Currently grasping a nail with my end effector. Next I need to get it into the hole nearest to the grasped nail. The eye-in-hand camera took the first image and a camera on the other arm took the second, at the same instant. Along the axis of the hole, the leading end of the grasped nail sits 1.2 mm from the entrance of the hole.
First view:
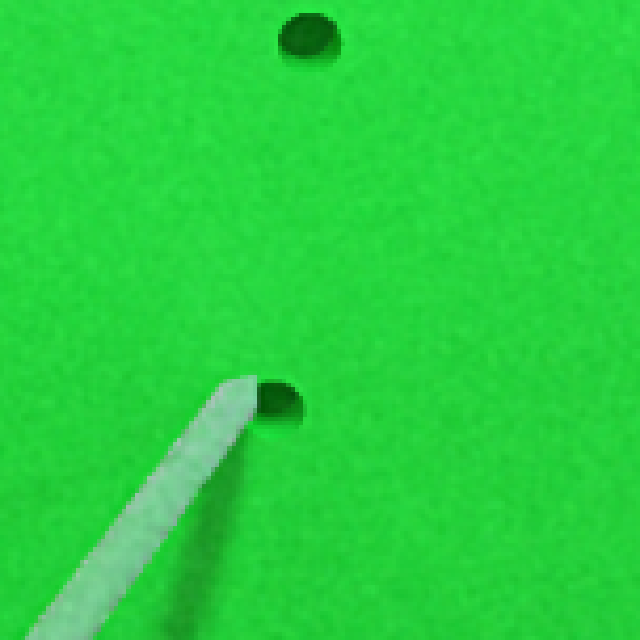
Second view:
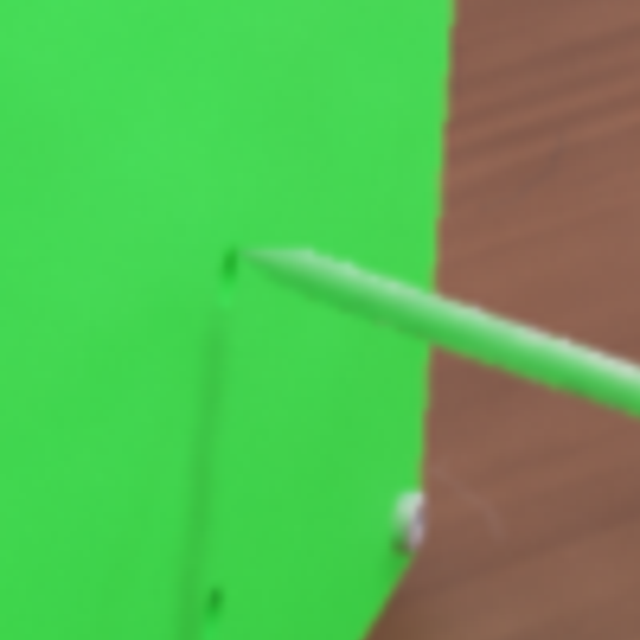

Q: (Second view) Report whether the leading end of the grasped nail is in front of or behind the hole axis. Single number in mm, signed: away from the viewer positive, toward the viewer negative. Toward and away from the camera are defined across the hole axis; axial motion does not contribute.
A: -3
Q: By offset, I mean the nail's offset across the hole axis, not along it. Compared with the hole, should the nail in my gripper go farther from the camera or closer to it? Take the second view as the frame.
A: It should go farther from the camera.
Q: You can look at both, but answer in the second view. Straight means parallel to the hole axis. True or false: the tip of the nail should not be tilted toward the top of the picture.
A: True
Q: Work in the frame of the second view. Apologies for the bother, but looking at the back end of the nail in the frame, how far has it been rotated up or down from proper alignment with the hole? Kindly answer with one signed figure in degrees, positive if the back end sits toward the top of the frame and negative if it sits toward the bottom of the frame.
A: -9°
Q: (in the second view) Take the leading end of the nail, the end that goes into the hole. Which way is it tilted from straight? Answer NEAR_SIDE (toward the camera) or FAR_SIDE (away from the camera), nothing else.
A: FAR_SIDE
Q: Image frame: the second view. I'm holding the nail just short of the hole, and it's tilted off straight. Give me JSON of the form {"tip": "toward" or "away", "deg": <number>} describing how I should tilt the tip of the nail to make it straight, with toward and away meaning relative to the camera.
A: {"tip": "toward", "deg": 17}
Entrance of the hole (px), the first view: (273, 410)
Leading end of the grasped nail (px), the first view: (253, 377)
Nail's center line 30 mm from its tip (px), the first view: (117, 560)
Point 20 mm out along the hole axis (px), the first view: (296, 537)
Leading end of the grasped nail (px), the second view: (240, 251)
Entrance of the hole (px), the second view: (228, 275)
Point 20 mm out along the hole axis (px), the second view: (518, 323)
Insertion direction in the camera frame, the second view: [-0.92, -0.17, 0.34]
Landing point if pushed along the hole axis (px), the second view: (222, 248)
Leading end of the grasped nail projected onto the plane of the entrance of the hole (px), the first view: (252, 370)
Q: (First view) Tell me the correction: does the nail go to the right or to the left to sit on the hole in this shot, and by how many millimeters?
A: To the right, 1 millimeter
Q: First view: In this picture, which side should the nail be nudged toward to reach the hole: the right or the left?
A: It should be nudged toward the right.
